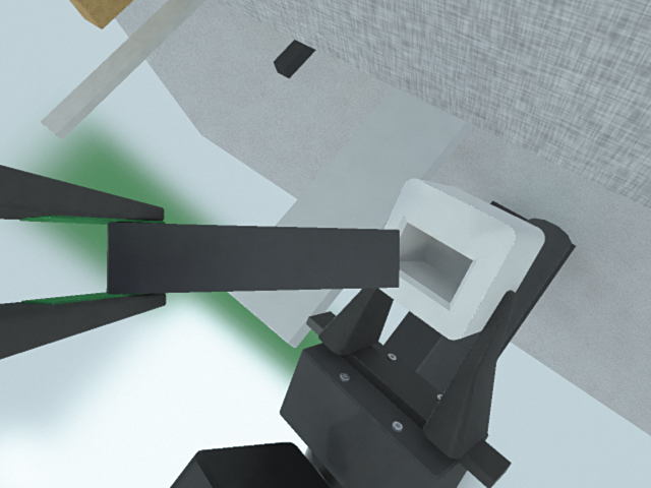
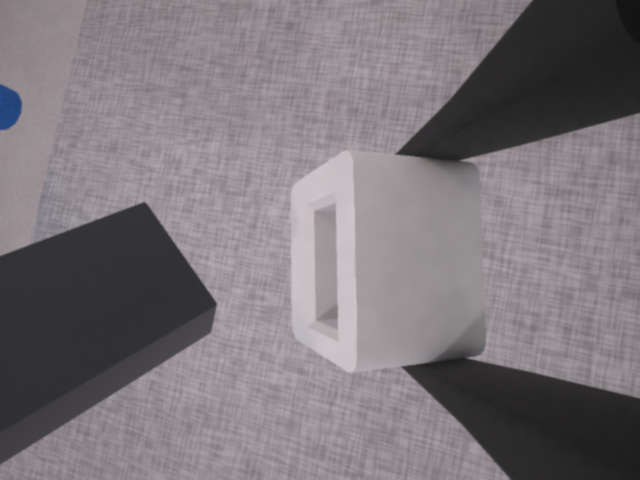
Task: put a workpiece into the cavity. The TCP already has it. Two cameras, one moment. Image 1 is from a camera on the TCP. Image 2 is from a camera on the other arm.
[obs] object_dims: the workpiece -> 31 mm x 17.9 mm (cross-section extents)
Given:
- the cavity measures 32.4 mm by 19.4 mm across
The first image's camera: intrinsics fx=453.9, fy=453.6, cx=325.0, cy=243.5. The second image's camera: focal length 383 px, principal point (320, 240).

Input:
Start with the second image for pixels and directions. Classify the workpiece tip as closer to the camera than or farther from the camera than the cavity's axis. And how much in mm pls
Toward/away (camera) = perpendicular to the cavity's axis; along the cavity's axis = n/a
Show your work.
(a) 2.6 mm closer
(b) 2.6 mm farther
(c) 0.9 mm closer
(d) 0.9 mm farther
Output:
The second image: tip at (180, 268), cavity at (320, 265)
The first image: tip at (377, 257), cavity at (425, 261)
Let g be the gap along the axis, d the offset away from the second image's camera, and s the offset downward in the second image
s ≈ 0.0 mm
In the second image it looks 34.1 mm out along the axis: 0.94 g + 0.35 d = 34.1
In the first image it looks -2.2 mm across the axis (down is positive): -0.85 d - 0.52 s = -2.2
Solving: g = 35.3 mm, d = 2.6 mm
=> b
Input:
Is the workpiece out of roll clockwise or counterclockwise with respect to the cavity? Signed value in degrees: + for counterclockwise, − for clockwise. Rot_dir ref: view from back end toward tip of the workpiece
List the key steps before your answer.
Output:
Across its tip, its midline runs from (149, 223) to (214, 317)
Matched to the cavity, that would run from (151, 212) to (208, 322)
So it's rolled about 28° counterclockwise
=> 28
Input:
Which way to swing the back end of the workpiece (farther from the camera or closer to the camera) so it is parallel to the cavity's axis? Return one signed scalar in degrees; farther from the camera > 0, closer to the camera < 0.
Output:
14
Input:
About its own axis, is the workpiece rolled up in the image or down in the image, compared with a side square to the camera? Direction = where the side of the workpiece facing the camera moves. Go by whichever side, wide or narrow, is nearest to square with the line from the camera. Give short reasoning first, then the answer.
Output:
Across its tip, its midline runs from (149, 223) to (214, 317)
Square to the camera, that would run from (150, 213) to (209, 322)
So it's rolled about 24° up in the image
=> Up
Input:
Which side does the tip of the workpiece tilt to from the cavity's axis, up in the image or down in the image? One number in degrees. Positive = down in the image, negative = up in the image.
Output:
-26
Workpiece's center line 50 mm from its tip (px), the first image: (229, 257)
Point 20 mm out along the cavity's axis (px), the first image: (399, 262)
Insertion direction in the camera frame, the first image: [0.65, 0.00, 0.76]
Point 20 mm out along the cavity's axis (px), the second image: (245, 267)
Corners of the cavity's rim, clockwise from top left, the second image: (307, 210), (332, 200), (335, 332), (309, 320)
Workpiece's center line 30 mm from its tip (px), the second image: (42, 337)
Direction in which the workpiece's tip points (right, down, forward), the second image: [0.73, -0.42, 0.54]
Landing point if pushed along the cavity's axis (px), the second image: (316, 265)
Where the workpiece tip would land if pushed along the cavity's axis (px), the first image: (428, 255)
